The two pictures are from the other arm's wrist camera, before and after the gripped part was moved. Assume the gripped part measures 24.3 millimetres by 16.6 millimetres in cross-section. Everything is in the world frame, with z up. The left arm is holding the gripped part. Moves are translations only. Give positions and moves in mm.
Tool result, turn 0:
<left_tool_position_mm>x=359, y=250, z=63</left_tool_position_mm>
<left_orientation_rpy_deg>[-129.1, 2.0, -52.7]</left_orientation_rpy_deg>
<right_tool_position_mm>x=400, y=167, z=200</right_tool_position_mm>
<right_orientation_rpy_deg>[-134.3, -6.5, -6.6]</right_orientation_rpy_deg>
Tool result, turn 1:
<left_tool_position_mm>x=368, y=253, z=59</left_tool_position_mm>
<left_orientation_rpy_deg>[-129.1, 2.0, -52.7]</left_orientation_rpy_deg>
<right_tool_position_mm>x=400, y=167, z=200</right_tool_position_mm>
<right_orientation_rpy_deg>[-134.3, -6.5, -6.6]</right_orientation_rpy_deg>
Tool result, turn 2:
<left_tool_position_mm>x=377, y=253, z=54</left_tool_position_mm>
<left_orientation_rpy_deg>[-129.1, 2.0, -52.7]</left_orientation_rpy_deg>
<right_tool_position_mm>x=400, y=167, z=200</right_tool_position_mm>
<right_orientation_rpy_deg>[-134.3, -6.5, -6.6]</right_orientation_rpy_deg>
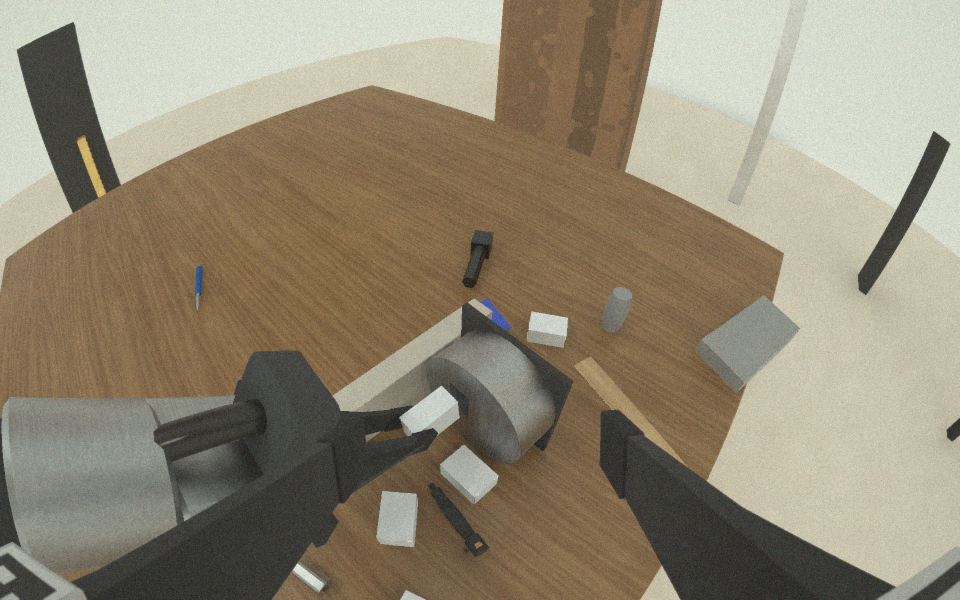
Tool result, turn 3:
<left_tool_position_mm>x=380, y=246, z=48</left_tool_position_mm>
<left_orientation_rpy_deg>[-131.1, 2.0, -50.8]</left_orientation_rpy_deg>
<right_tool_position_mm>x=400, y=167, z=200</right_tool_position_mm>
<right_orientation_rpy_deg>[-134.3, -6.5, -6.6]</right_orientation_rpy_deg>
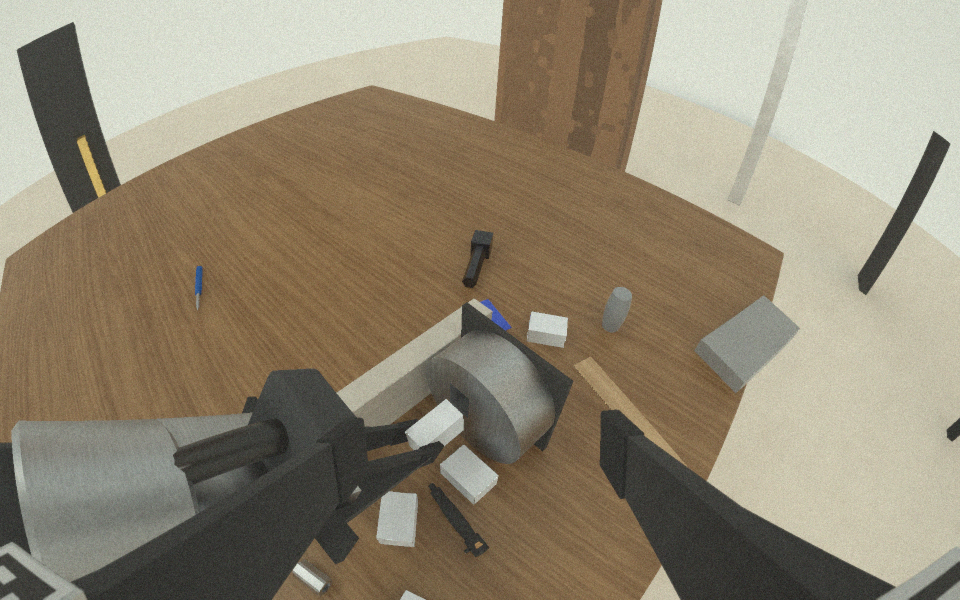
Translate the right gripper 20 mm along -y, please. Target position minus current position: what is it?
x=0, y=-20, z=0
